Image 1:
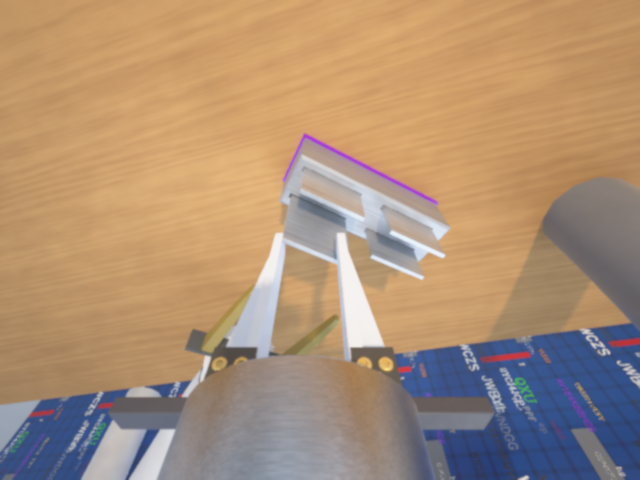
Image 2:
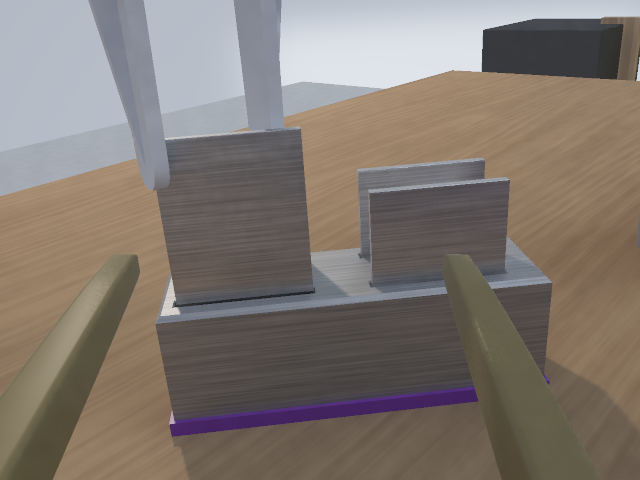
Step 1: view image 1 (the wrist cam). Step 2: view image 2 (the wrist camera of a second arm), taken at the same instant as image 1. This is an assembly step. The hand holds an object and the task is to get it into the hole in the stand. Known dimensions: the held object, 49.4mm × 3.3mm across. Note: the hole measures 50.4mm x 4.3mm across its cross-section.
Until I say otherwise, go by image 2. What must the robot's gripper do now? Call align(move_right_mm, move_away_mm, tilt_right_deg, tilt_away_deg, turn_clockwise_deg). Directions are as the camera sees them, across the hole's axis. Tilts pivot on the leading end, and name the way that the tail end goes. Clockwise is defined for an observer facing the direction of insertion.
align(-0.5, -0.2, 0, 0, 0)
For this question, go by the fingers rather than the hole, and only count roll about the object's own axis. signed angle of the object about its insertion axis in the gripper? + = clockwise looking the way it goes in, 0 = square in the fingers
+27°
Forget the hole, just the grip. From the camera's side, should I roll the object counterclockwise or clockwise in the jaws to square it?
counterclockwise
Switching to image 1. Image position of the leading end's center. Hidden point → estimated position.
[318, 208]
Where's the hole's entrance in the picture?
[317, 208]
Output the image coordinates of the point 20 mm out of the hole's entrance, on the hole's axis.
[317, 221]
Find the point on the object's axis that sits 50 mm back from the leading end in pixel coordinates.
[316, 244]
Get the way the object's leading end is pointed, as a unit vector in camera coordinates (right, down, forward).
[0.02, -0.59, 0.81]
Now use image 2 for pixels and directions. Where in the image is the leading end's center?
[245, 296]
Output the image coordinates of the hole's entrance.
[244, 296]
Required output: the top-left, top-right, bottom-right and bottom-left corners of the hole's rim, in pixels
[175, 301], [313, 287], [314, 292], [173, 306]
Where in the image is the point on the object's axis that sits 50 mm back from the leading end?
[228, 163]
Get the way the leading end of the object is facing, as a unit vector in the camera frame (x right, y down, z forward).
[0.06, 0.92, 0.40]
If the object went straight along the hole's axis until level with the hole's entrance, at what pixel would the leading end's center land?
[245, 296]
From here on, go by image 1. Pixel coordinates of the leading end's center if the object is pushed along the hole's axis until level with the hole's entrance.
[318, 208]
